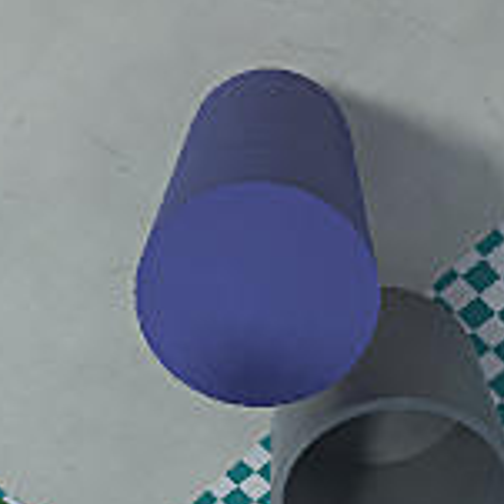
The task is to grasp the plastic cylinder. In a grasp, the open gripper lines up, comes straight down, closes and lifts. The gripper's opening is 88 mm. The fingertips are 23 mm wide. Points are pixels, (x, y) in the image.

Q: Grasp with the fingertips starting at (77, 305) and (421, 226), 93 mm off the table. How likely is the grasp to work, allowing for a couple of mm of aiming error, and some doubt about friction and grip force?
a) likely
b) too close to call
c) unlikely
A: a
